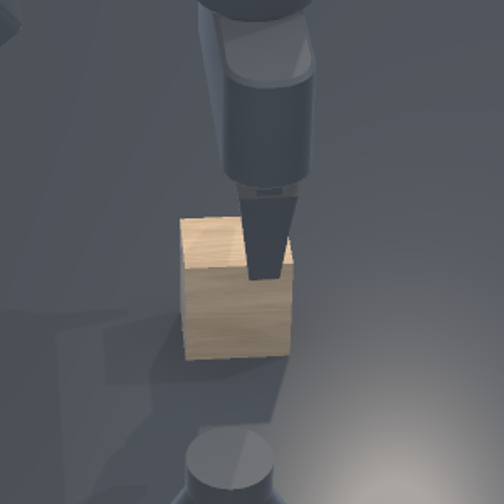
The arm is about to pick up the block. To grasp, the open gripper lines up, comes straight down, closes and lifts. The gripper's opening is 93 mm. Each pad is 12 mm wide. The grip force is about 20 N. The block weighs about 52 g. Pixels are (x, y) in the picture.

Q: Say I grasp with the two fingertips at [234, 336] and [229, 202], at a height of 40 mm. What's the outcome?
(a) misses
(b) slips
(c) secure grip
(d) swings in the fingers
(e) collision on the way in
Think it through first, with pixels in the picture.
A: Way in: clear.
The fingers overlap it by 13 mm from their tips.
Width at the pads: 34 mm
Once gripped, the pads press on it head-on.
Weight: about 52 g
Center of mass: [235, 287], 2 mm horizontally from the middle of where it's gripped
The pads can hold that.
Answer: c
